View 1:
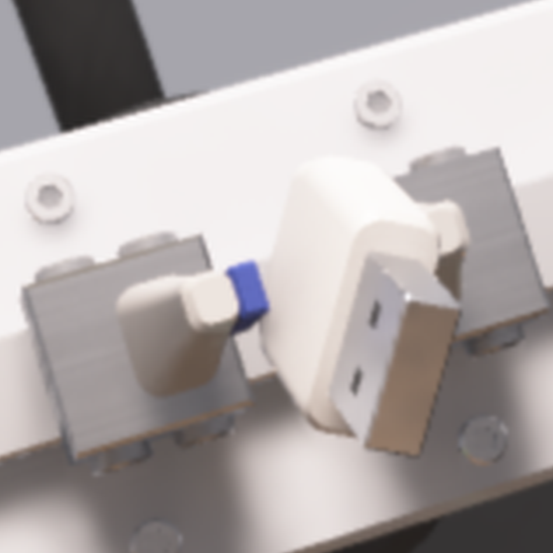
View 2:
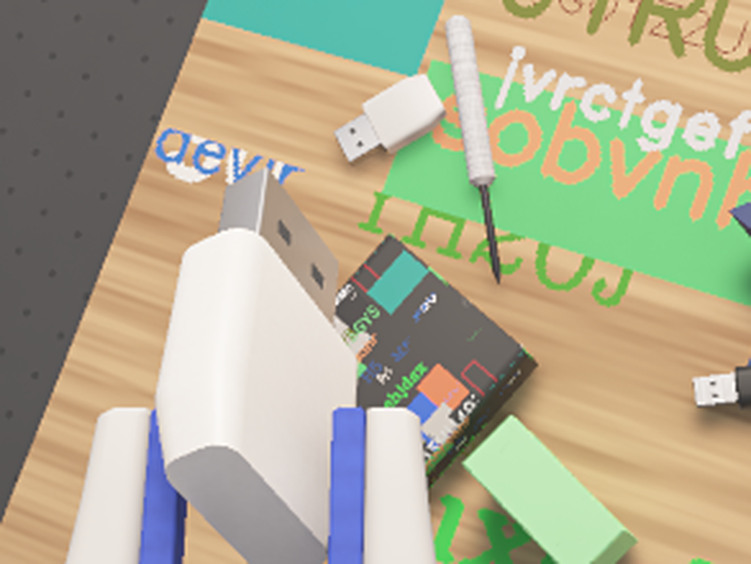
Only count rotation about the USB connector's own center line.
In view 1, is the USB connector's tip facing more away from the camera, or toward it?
Toward
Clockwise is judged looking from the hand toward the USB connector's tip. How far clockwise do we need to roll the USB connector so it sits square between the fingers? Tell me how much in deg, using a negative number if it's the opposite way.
29
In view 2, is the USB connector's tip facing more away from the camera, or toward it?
Away
